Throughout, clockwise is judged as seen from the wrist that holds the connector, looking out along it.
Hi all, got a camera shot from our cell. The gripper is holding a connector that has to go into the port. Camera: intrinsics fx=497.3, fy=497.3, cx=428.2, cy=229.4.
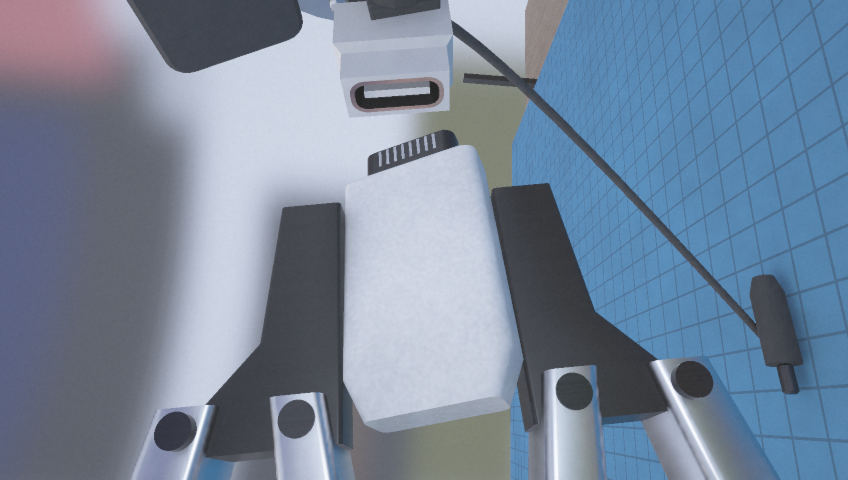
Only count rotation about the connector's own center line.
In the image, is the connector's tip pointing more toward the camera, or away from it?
Away

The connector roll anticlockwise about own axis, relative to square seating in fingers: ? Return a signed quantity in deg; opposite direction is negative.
+19
